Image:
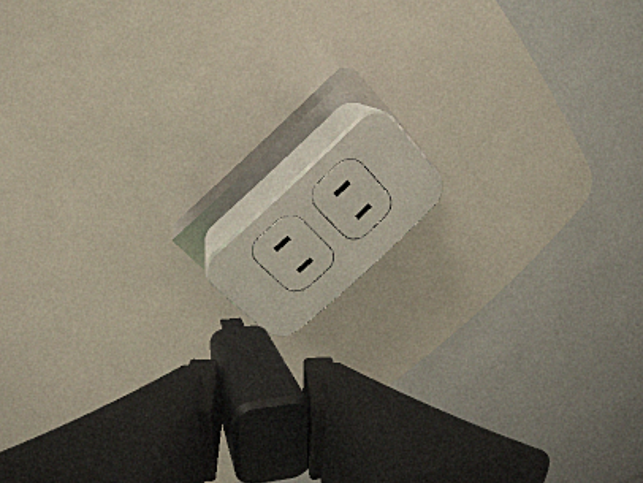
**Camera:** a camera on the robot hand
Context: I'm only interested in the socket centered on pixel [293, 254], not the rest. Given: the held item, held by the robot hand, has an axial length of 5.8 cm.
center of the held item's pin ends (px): [231, 338]
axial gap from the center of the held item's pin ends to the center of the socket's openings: 34.9 mm
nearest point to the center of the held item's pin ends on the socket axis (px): [313, 298]
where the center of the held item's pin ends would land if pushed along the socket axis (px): [226, 288]
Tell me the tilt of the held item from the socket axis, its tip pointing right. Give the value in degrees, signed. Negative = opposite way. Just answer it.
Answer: -8
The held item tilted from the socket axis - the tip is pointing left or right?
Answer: left
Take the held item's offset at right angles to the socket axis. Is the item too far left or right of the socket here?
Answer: left
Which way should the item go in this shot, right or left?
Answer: It should go right.
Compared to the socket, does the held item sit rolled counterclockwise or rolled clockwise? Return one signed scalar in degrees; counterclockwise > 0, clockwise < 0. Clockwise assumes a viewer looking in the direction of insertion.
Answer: -42
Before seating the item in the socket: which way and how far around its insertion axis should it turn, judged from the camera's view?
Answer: counterclockwise 42°
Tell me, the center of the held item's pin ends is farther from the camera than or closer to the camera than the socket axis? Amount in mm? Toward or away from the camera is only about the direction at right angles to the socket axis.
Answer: farther, 7.3 mm
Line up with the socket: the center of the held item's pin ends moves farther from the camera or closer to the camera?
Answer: closer
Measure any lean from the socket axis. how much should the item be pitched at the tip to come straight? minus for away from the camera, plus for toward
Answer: +8°
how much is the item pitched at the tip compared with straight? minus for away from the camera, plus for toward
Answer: -8°
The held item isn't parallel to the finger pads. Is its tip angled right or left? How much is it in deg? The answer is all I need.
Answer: left, 11°
